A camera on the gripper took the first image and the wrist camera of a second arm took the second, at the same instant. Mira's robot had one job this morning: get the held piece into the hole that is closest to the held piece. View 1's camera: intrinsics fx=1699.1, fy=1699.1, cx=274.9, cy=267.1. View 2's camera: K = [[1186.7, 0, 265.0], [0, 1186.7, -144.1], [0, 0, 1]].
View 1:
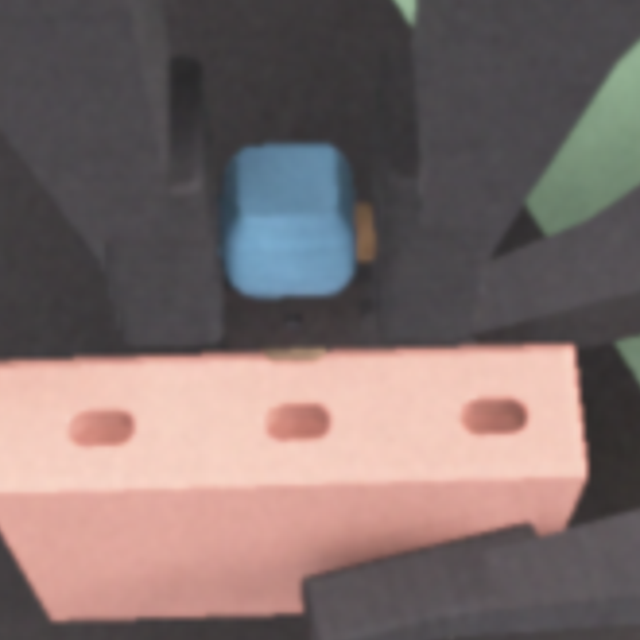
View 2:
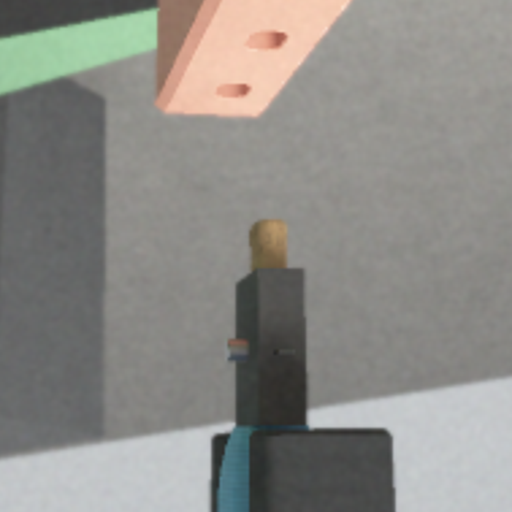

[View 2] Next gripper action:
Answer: It's lined up and straight, so push it straight in.
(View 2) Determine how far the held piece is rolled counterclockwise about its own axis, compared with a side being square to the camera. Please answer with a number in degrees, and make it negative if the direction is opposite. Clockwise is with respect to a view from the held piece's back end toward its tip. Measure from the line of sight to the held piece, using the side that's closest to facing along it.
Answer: -12
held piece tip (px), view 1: (294, 348)
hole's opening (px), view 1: (296, 421)
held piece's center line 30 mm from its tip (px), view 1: (288, 201)
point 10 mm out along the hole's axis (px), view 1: (295, 386)
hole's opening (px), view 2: (265, 41)
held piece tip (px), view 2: (267, 224)
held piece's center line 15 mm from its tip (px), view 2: (269, 382)
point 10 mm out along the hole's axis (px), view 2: (266, 131)
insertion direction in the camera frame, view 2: [-0.01, -0.89, 0.45]
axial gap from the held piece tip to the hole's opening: 20 mm
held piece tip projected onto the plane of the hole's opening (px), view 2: (265, 41)
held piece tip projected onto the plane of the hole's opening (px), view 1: (296, 421)
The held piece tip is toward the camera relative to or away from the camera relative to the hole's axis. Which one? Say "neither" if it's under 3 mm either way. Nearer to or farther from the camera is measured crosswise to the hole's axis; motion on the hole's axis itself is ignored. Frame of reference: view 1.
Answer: neither
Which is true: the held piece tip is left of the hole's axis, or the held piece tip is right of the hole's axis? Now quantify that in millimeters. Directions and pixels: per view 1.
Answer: 0 mm
